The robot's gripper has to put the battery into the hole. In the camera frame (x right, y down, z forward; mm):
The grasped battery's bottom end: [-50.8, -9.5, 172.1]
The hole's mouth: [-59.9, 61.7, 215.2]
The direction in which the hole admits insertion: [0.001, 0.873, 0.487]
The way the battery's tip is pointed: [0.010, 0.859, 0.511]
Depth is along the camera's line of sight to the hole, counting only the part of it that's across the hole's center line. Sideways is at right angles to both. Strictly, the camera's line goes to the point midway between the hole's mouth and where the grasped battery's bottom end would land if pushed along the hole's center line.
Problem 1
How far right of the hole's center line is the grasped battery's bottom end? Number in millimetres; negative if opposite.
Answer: 7.7
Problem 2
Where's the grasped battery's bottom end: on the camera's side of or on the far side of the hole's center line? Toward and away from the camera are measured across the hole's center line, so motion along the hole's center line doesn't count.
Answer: Camera's side
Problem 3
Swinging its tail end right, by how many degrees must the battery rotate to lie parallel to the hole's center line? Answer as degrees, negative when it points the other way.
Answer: 1
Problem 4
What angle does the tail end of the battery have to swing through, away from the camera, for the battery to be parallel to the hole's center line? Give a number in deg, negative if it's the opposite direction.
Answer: 1
